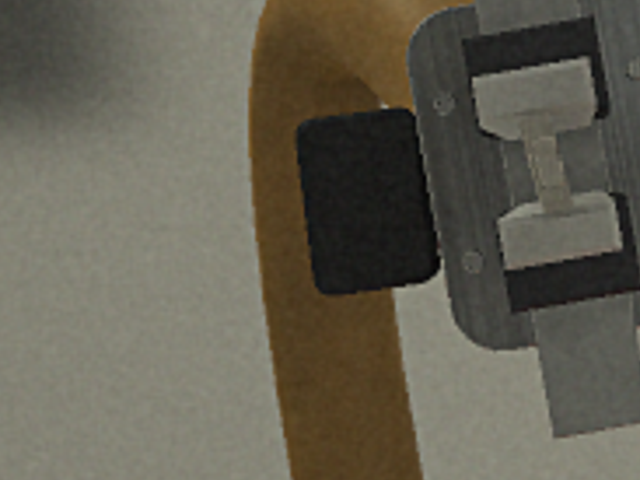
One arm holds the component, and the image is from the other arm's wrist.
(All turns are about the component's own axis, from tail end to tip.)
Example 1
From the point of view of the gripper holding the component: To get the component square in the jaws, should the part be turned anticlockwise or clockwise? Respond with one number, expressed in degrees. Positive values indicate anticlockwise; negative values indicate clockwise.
5
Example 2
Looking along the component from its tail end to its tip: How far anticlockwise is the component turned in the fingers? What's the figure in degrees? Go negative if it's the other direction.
-5
